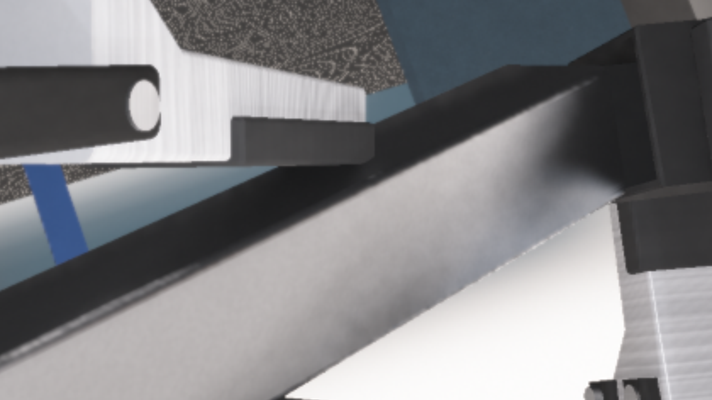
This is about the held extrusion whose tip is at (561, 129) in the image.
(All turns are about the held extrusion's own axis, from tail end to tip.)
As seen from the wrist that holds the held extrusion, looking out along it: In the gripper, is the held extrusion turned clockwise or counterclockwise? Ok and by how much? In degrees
Clockwise, 5 degrees
